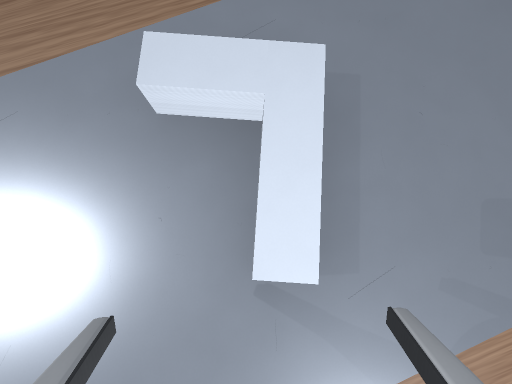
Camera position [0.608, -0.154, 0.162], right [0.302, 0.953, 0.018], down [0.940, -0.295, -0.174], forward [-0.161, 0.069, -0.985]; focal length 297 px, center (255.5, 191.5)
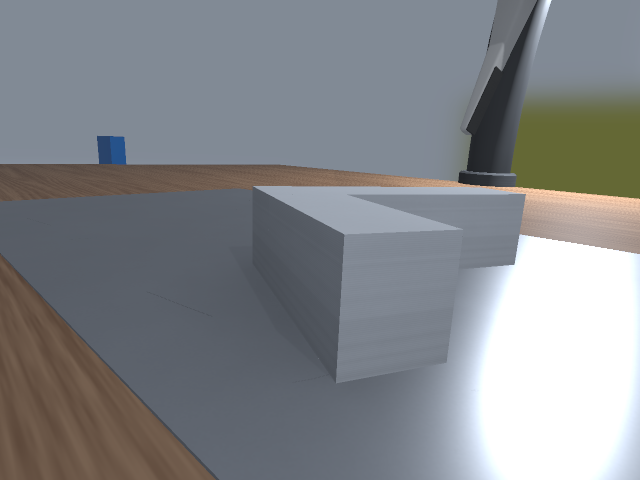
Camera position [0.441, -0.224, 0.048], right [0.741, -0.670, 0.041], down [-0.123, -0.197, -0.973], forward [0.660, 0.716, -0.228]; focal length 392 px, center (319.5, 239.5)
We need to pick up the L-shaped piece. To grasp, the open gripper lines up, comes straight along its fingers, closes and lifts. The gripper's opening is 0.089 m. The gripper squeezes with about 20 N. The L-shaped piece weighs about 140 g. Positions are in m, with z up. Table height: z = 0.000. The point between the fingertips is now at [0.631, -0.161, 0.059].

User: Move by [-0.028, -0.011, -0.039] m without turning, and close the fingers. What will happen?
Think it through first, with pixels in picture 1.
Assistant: Open fingertips: [114, 249] and [305, 244]
Their height above the table: 0.020 m
Way in: a finger hits the L-shaped piece at [311, 263].
Answer: A finger hits the L-shaped piece on the way in.

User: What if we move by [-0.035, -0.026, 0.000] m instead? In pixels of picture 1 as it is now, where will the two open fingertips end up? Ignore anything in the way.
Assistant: [16, 244] and [279, 237]

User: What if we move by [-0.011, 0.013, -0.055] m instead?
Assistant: [184, 266] and [354, 261]

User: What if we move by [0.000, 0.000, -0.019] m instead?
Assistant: [137, 310] and [364, 303]

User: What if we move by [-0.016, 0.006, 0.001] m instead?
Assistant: [121, 269] and [387, 262]

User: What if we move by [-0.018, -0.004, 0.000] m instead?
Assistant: [91, 274] and [356, 266]
